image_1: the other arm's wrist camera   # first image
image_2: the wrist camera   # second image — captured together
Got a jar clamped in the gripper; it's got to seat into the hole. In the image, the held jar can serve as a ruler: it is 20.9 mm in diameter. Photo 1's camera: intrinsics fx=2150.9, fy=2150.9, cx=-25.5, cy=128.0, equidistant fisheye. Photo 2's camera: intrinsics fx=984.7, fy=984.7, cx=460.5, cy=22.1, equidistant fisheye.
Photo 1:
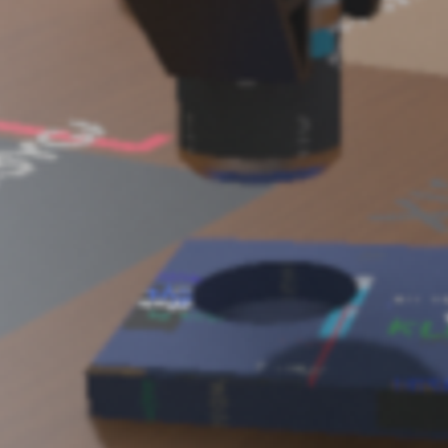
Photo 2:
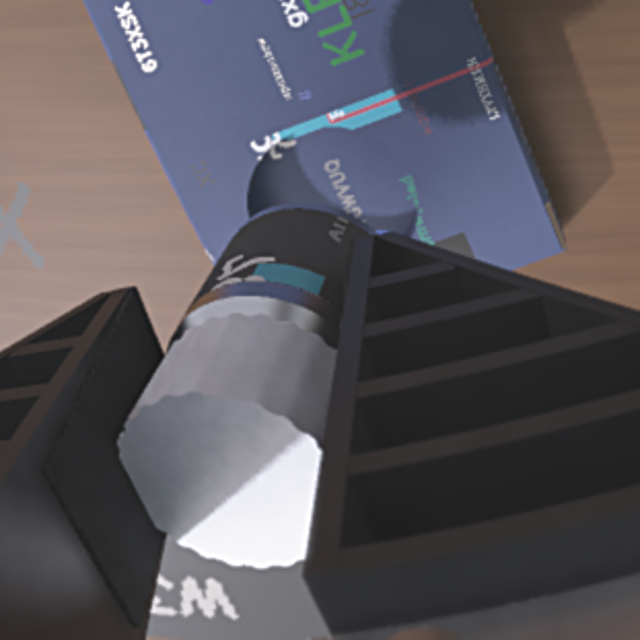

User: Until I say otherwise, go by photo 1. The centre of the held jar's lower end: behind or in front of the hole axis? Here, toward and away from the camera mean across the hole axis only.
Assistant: behind

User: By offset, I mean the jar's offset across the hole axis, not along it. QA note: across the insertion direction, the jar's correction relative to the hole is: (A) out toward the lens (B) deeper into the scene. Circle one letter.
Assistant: A

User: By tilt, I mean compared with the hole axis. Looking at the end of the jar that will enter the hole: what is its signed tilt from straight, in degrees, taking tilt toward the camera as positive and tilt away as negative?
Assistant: 6°

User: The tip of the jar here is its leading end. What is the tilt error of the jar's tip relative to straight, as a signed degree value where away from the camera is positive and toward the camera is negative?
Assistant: -6°

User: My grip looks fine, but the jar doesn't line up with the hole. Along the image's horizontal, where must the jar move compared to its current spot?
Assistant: To the right of it.

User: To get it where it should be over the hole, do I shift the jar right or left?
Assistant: right

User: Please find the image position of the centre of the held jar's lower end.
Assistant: (260, 169)

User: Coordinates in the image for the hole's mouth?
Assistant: (274, 291)

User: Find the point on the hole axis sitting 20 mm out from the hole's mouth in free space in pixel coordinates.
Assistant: (266, 143)

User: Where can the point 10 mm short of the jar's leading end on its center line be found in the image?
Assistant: (259, 91)

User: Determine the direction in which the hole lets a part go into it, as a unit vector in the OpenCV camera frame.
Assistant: [0.09, 0.95, 0.29]

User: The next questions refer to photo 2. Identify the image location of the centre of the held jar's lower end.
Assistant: (317, 277)

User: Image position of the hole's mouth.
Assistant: (332, 207)

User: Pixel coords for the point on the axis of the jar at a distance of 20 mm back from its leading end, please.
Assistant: (273, 379)

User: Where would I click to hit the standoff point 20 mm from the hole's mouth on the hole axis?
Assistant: (314, 282)

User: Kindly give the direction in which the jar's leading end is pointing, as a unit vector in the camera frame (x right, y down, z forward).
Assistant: [0.08, -0.26, 0.96]

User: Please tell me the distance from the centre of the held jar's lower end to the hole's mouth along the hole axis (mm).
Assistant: 16

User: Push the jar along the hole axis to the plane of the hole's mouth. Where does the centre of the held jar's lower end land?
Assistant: (331, 217)

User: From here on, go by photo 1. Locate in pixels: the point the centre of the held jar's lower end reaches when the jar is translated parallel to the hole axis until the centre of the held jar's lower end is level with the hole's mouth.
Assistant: (266, 289)
